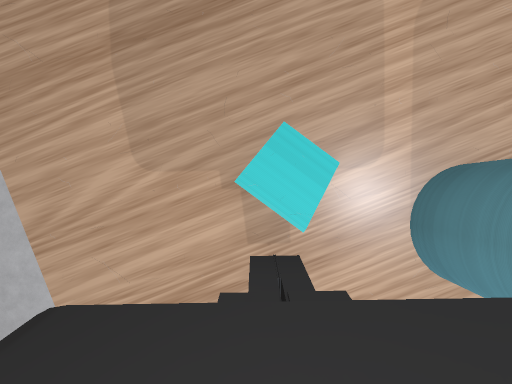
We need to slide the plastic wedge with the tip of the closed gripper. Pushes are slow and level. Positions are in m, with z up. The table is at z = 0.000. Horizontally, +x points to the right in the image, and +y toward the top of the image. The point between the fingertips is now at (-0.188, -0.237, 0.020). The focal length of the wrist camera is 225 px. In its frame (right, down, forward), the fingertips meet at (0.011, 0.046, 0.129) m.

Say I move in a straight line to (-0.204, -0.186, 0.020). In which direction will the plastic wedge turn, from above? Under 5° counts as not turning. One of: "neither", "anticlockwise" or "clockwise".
clockwise
